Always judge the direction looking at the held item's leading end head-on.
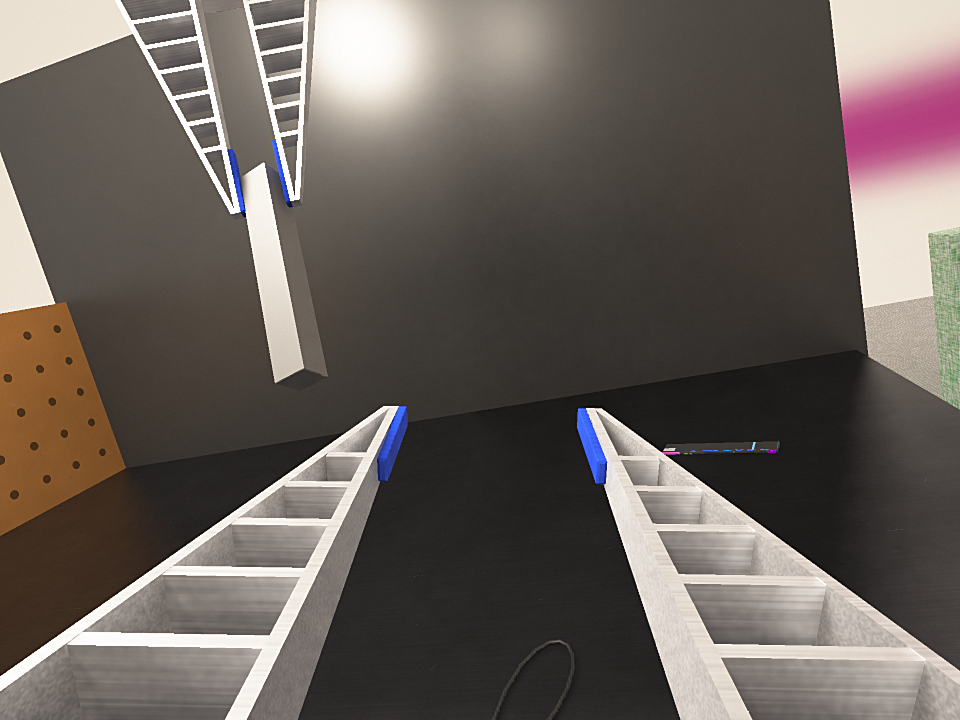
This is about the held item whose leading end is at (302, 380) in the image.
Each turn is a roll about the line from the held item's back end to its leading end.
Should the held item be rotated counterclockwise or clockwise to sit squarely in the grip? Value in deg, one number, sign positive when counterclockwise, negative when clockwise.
-27

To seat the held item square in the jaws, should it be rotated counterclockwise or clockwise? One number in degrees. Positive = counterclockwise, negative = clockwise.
-27
